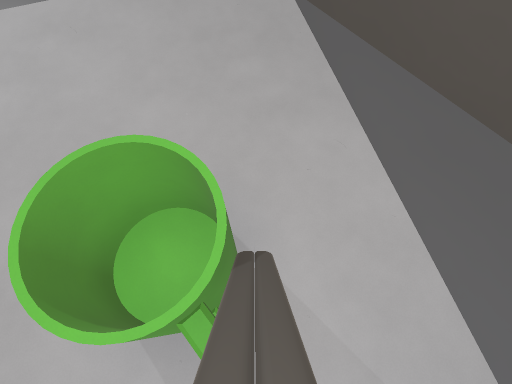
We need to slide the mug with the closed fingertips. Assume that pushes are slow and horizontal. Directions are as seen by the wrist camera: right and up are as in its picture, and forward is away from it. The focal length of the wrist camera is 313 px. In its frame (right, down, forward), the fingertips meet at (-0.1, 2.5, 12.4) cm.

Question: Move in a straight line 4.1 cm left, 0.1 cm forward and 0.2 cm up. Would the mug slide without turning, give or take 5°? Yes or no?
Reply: Yes

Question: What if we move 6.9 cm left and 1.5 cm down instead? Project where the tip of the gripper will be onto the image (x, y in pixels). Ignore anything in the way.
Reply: (81, 291)

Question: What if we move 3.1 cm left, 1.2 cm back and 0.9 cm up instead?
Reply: (168, 235)

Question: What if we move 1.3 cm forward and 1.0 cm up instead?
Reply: (254, 227)

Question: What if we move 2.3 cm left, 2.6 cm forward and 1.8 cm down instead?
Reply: (206, 280)
